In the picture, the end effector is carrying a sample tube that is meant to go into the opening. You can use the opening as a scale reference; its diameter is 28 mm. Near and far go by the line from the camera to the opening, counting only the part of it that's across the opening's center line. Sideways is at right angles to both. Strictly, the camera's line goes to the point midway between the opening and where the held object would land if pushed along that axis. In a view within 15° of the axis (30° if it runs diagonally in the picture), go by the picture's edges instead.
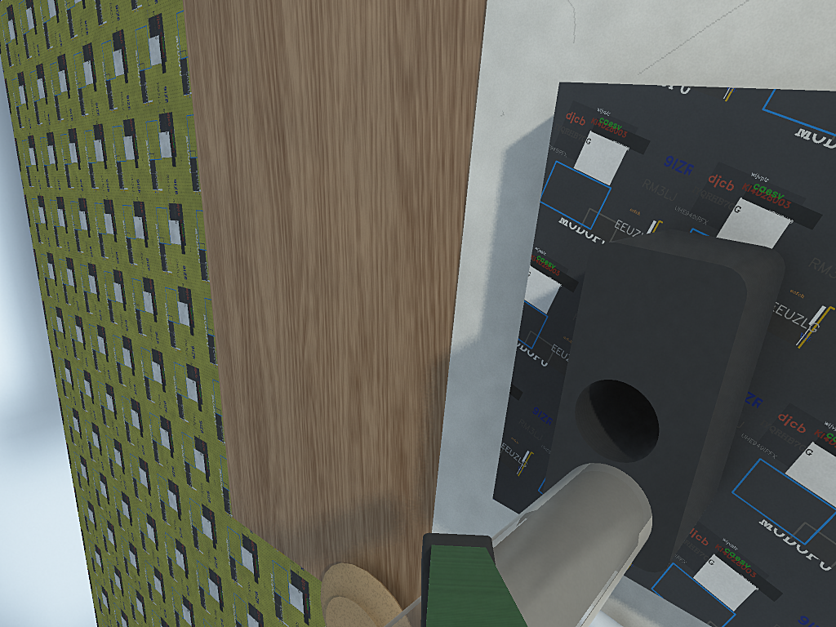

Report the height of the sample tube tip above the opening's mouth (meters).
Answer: 0.035
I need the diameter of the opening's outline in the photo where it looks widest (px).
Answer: 92
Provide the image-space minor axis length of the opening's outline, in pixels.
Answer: 74
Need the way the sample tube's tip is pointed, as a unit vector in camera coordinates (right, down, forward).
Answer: [0.60, -0.10, 0.79]
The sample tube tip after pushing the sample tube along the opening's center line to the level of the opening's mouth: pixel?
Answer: (652, 459)
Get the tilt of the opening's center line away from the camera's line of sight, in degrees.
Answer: 31.1
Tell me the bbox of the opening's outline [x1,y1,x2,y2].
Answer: [575, 379, 658, 462]
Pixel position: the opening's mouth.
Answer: (614, 421)
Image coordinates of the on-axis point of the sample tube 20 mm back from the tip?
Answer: (577, 538)
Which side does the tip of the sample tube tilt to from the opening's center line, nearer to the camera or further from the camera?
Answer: Further
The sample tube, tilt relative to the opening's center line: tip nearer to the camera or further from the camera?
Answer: Further
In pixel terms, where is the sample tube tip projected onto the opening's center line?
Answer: (563, 461)
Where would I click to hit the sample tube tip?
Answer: (605, 507)
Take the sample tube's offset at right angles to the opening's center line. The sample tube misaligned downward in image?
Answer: Yes
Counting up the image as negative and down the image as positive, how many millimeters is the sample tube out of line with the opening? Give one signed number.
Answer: +16 mm
